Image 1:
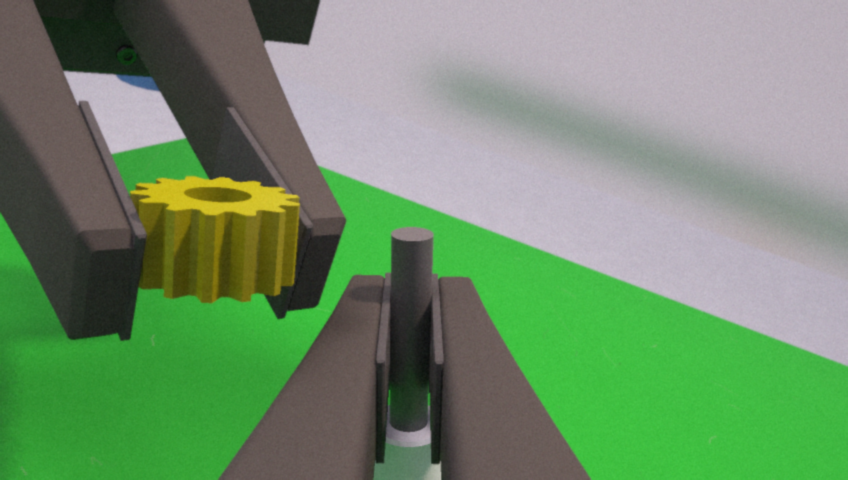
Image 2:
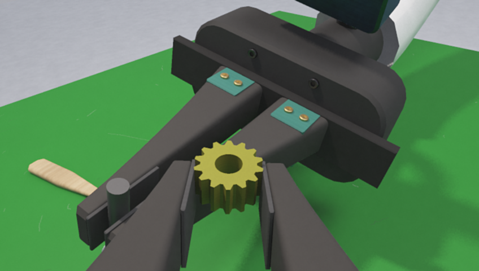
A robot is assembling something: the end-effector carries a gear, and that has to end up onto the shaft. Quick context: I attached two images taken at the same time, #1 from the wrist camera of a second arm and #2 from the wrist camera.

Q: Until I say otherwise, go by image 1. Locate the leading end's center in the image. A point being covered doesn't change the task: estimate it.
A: [214, 274]

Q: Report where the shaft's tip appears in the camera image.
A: [412, 233]

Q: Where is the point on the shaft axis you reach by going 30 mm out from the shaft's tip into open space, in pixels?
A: [416, 41]

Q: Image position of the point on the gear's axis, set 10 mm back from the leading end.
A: [217, 200]

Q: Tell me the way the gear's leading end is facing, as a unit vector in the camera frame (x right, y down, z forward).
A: [-0.12, 0.96, 0.27]

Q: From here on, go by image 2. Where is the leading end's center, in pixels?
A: [228, 188]

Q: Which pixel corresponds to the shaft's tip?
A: [118, 186]

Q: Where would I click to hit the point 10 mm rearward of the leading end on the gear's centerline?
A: [228, 165]

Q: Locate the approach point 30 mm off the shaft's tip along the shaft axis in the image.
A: [114, 107]

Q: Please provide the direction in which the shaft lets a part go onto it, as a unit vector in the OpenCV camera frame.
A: [-0.16, 0.75, 0.64]

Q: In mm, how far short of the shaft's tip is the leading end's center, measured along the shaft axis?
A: 1.4 mm

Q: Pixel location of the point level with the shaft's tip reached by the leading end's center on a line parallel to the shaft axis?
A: [227, 191]

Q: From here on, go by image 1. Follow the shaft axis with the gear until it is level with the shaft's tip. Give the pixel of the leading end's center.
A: [215, 284]

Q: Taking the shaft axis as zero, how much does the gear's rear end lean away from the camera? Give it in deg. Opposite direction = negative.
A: +4

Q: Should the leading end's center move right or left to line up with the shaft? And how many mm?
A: 28.6 mm right

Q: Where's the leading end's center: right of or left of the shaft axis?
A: Left

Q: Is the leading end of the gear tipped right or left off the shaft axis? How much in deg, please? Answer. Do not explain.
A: 6° left

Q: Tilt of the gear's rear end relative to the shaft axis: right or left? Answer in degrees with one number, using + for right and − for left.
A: +6

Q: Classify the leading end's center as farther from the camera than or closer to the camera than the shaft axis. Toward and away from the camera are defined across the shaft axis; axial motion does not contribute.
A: Closer

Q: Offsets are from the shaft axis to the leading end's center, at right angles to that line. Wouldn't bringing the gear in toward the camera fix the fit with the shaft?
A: No

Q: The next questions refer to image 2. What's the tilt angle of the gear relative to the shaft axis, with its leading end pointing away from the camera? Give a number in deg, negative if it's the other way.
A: 0
